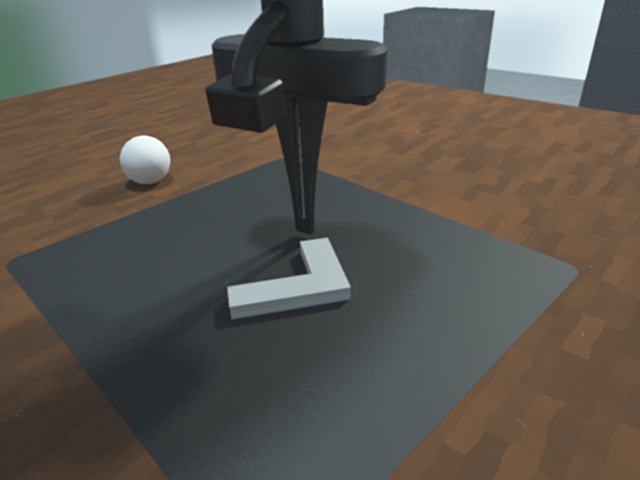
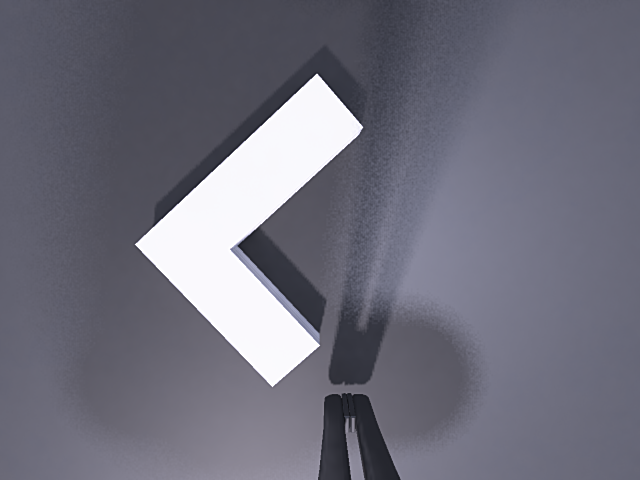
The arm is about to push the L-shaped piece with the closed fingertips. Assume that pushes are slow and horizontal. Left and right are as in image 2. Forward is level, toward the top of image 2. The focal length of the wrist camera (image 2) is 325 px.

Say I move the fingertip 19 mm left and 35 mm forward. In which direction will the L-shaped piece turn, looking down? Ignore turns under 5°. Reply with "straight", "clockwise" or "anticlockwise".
straight

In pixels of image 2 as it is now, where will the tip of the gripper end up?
(294, 309)

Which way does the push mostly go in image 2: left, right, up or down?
up

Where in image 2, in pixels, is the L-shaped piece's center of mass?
(252, 233)
